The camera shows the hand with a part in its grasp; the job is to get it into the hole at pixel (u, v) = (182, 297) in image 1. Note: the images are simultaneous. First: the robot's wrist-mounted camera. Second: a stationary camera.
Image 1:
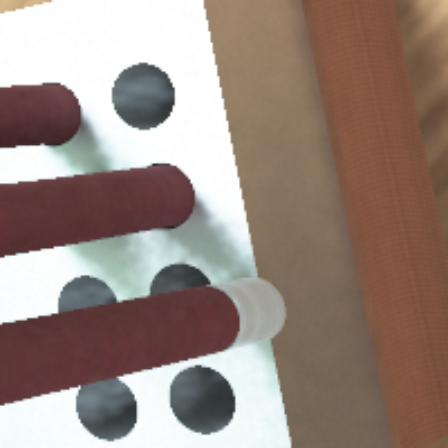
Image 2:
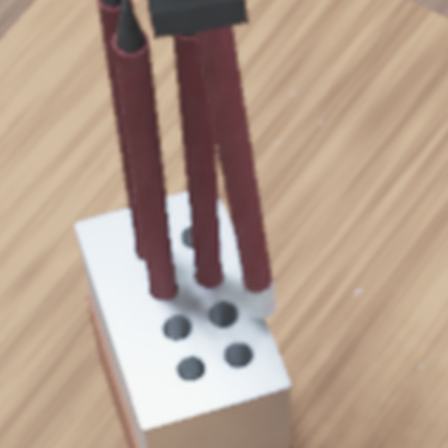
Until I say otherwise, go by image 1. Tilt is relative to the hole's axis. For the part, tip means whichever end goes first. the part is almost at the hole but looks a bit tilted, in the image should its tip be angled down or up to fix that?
its tip should be angled up.

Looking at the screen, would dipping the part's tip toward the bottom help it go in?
No

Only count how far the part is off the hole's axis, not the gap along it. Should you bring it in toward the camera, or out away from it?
Out away from it

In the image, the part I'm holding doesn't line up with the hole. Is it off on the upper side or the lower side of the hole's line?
lower

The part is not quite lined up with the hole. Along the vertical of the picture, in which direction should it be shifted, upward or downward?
Upward

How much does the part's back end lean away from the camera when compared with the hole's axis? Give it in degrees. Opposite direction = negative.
+4

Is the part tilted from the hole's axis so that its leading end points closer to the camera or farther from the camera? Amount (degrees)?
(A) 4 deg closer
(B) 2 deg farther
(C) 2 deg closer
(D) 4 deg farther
A
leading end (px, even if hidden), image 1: x=257, y=308
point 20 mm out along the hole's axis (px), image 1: x=115, y=314
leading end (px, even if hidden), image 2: x=262, y=307
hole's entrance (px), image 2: x=223, y=314
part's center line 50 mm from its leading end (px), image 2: x=242, y=193
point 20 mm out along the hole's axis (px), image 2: x=220, y=272
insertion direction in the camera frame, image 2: [0.04, 0.36, 0.93]
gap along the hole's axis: 0.0019 m
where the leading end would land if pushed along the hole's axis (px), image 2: x=262, y=311
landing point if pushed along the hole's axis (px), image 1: x=263, y=307

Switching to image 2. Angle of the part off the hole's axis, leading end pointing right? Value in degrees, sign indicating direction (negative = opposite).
+5

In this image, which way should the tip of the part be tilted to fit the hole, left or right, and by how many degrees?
Left, 5 degrees
